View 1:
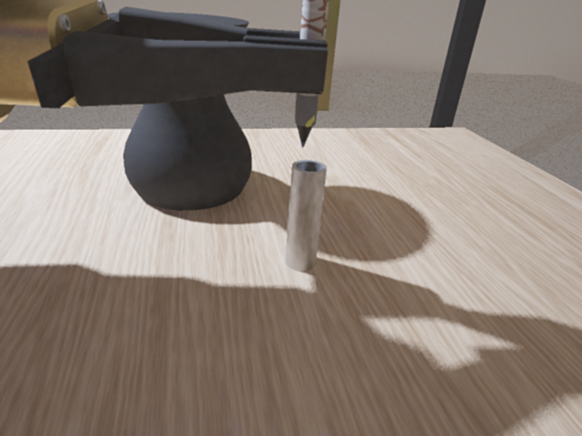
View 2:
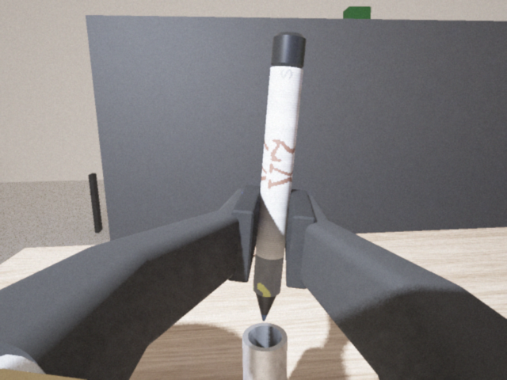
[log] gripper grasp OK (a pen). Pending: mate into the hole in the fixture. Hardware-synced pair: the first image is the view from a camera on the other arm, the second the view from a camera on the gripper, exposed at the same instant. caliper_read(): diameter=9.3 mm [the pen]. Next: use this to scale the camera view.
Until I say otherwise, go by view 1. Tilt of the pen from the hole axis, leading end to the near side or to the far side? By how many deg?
5 degrees to the far side
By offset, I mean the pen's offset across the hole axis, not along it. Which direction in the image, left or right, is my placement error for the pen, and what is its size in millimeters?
Left, 4 mm
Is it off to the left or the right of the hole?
left
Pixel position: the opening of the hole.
(309, 166)
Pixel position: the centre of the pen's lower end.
(302, 147)
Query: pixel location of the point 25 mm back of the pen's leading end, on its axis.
(307, 90)
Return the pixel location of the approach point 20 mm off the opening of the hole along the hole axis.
(313, 122)
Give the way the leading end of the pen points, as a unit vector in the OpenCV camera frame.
[-0.07, 0.82, 0.57]
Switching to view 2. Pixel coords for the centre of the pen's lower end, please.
(263, 320)
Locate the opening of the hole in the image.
(264, 336)
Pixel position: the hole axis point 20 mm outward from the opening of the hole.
(264, 284)
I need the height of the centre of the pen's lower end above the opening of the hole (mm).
9
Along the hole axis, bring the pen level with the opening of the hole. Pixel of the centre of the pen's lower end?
(263, 343)
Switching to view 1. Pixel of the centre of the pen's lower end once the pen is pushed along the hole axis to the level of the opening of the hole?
(301, 165)
